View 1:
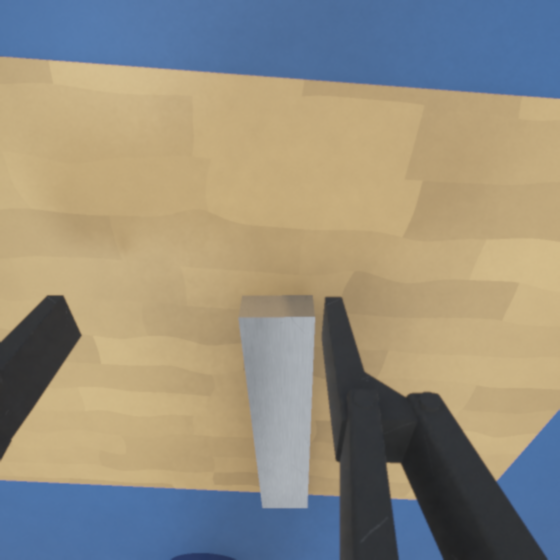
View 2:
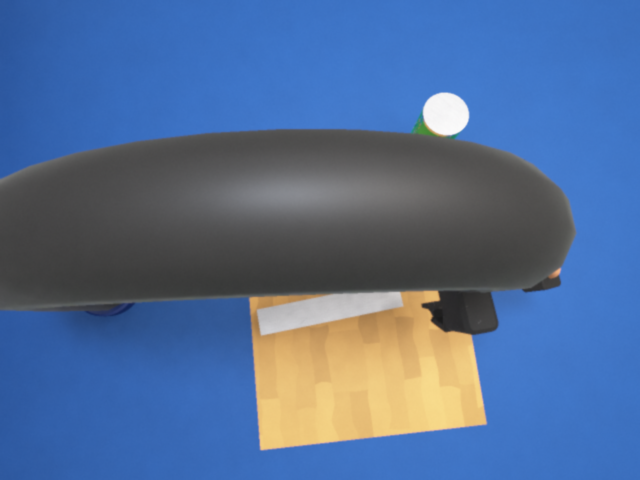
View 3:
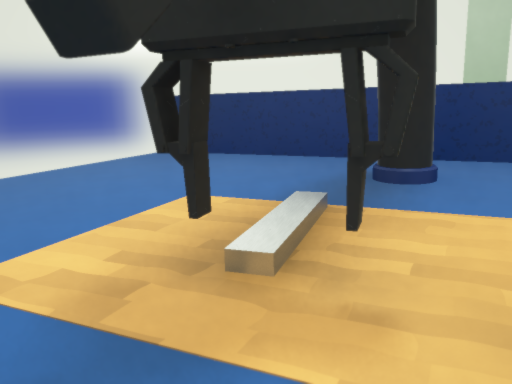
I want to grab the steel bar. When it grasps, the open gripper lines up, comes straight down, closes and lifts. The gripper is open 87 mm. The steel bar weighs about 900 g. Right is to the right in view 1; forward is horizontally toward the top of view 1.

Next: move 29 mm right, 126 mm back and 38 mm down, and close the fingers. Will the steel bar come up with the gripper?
Yes.

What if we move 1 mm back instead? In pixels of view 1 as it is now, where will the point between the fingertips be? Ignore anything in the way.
[197, 318]

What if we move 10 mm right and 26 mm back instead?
[230, 368]
